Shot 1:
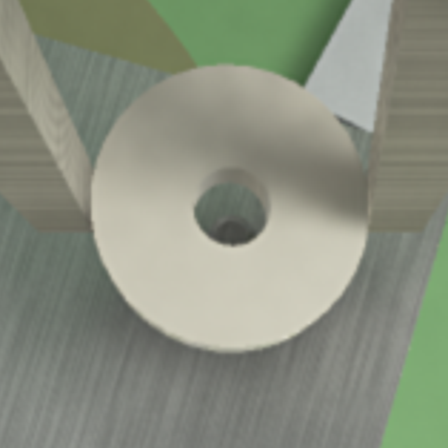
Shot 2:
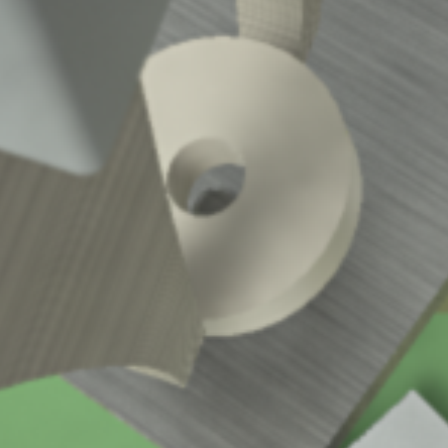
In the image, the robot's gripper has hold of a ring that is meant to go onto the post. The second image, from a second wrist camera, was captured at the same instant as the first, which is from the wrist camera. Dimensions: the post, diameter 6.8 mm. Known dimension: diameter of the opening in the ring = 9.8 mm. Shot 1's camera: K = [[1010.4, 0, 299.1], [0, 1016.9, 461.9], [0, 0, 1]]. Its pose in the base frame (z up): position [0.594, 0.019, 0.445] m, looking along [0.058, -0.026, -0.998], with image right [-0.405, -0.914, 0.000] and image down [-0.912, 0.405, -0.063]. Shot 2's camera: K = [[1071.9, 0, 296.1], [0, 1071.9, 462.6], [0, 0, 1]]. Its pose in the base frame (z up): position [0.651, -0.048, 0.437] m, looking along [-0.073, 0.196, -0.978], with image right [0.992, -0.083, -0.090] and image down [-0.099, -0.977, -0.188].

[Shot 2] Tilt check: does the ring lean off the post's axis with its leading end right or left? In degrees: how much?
right, 8 degrees
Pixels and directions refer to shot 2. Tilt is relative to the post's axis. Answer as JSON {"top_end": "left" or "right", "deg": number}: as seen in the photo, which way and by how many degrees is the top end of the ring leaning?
{"top_end": "left", "deg": 8}
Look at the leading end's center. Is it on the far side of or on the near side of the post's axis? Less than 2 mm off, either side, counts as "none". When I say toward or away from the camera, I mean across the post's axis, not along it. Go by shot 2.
none
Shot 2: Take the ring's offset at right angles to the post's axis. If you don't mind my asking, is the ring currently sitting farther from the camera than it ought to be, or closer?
closer
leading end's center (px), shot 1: (229, 219)
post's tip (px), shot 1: (231, 237)
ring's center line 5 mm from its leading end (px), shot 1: (231, 212)
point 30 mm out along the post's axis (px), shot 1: (212, 157)
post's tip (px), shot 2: (216, 206)
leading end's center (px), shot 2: (224, 200)
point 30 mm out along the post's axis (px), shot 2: (168, 82)
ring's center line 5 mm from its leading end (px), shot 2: (213, 186)
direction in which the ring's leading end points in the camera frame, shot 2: [0.22, 0.12, 0.97]
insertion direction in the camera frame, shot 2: [0.09, 0.19, 0.98]
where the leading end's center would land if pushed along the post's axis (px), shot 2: (228, 209)
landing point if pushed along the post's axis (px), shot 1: (230, 225)
